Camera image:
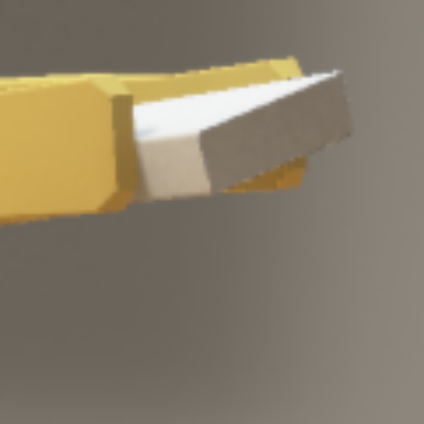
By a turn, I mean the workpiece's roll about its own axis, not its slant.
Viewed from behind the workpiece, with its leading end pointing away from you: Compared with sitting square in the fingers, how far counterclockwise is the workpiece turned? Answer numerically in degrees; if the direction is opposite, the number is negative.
-13
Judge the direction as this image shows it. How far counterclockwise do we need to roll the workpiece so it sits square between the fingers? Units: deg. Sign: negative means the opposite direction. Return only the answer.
-13
